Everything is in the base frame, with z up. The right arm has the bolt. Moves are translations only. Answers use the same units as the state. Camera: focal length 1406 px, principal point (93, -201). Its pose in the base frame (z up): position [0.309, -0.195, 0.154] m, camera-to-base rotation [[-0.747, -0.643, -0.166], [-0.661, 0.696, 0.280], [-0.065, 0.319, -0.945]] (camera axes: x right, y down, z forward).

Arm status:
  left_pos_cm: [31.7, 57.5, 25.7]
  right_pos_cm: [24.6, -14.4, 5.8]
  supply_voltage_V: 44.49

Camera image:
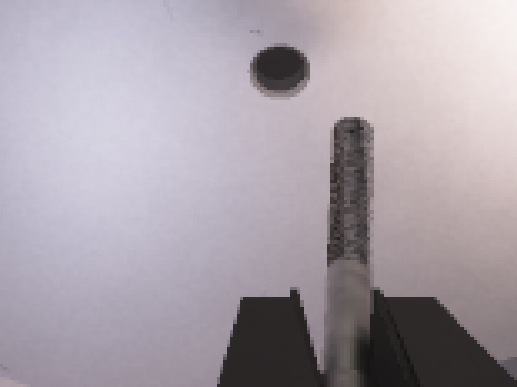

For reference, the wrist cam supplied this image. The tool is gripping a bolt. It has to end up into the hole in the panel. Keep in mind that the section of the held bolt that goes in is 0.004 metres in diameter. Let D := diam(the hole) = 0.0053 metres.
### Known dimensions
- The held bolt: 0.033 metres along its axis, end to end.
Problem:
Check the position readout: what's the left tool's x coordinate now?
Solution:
31.7 cm

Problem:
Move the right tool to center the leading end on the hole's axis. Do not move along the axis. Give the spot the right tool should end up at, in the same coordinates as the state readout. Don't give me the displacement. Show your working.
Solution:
Now at [24.6, -14.4, 5.8]
Move by [0.5, 0.4, 0.0]
x: 24.6 + 0.5 = 25.1
y: -14.4 + 0.4 = -14.0
z: 5.8 + 0.0 = 5.8
=> [25.1, -14.0, 5.8]

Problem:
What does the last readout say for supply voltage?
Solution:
44.49 V
